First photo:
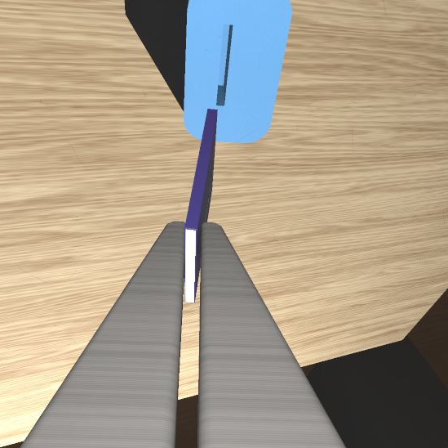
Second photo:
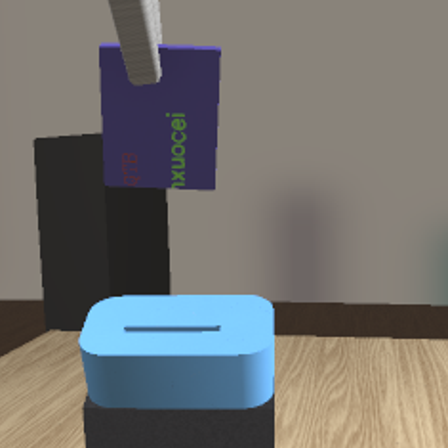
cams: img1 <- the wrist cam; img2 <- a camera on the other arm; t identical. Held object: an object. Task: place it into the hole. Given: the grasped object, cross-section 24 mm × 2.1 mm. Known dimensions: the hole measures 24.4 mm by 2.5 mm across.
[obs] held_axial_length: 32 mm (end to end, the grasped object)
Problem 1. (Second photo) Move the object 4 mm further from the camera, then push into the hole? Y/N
No. Swing the object's back end 5 degrees to the left and 7 degrees further from the camera, pivoting on its leading end. Then make that move, and slide it straight in.
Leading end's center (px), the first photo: [210, 152]
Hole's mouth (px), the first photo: [224, 67]
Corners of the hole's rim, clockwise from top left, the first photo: [223, 24], [232, 24], [224, 106], [216, 105]
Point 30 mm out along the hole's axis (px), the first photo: [226, 125]
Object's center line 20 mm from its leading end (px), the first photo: [198, 219]
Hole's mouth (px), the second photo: [171, 329]
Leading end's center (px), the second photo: [159, 186]
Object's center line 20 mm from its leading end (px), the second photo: [159, 101]
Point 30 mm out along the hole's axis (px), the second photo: [160, 218]
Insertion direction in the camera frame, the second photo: [0.09, 0.83, 0.56]
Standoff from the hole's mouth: 40 mm
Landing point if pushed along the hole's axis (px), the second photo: [174, 337]
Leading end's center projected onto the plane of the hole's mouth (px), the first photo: [210, 70]
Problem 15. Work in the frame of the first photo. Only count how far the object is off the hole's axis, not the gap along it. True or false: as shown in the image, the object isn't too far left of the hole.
False
